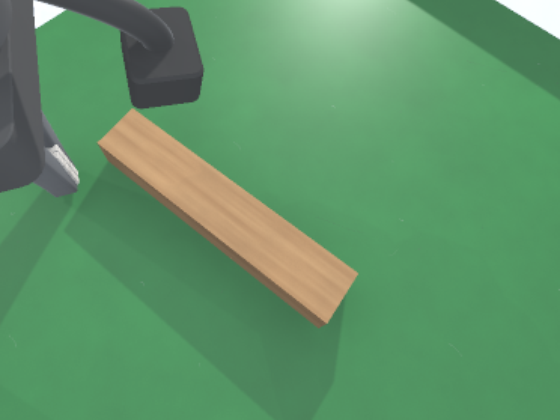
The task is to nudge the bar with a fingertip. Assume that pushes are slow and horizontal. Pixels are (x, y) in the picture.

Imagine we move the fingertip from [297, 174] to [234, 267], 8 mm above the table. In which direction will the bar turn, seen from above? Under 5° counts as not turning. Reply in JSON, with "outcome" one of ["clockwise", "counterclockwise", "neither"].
{"outcome": "clockwise"}

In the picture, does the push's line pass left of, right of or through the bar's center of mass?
Right of it

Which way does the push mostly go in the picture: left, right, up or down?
down
